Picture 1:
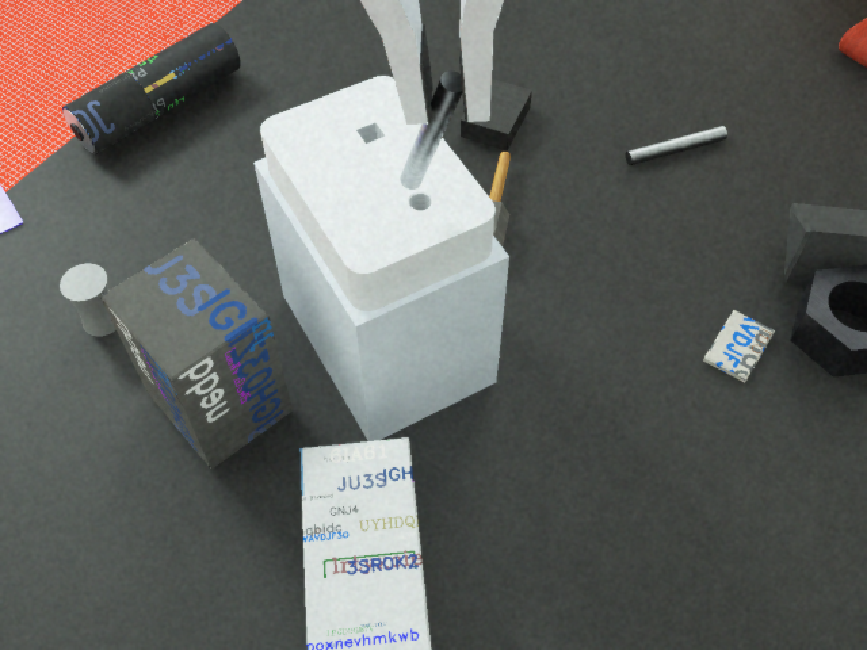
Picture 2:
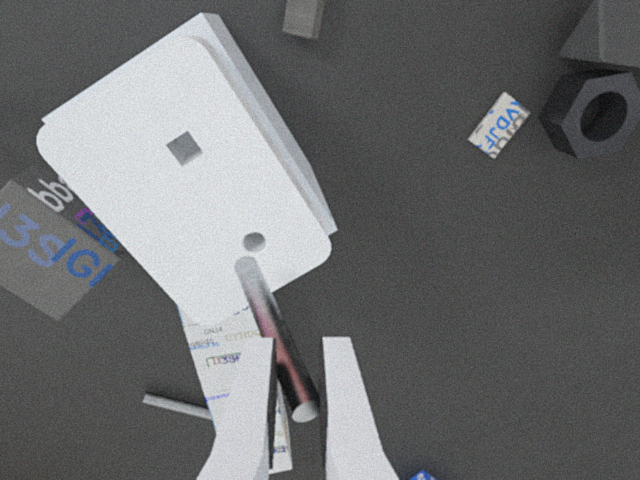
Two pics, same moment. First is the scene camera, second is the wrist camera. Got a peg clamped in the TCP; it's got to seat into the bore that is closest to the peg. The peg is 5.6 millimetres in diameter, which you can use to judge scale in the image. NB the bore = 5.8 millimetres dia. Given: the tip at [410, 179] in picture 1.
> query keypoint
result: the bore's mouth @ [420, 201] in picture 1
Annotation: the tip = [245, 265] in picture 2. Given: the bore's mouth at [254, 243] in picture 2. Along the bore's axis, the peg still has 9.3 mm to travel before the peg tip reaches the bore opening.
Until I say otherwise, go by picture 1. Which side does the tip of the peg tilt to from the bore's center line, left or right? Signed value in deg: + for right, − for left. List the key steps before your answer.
Tip at [410, 179]
30 mm back along its center line: [440, 111]
If it were straight, that would be at [408, 89]
The difference has a component of 31.7 px right
At about 4.42 px/mm, that's 31.7 / 4.42 = 7.2 mm
Its rear end leans asin(7.2 / 30) = 14° that way, so its tip points left
Answer: -14
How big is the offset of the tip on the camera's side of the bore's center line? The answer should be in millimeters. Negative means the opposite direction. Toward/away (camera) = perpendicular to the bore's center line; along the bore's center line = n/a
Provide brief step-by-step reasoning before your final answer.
Picture 1: tip at [410, 179], bore at [420, 201]
Picture 2: tip at [245, 265], bore at [254, 243]
Let g be the gap along the axis, d the offset away from picture 1's camera, and s the offset to the right in picture 1
s ≈ -2.4 mm
In picture 1 it looks 5.3 mm out along the axis: 0.66 g + 0.75 d + 0.01 s = 5.3
In picture 2 it looks 5.1 mm out along the axis: 0.44 g - 0.9 d - 0.06 s = 5.1
Solving: g = 9.2 mm, d = -1.0 mm
Answer: 1.0
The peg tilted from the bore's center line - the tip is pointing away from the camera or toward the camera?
away
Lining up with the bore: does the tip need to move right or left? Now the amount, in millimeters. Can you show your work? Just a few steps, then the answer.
Tip at [410, 179], bore at [420, 201]
Gap along the axis ≈ 9.3 mm
Pushed straight in, it lands at [411, 204]
Its miss has a component of 9.1 px left
Scale that way ≈ 3.83 px/mm
Offset = 9.1 / 3.83 = 2.4 mm
Answer: 2.4 mm right
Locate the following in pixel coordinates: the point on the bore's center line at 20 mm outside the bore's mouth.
[419, 146]
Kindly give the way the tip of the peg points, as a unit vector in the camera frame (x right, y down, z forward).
[-0.24, 0.38, 0.89]
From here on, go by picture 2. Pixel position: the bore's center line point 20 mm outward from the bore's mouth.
[256, 284]
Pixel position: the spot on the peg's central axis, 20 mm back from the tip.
[270, 324]
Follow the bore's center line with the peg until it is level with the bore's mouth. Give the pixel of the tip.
[245, 247]
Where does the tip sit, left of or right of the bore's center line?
left
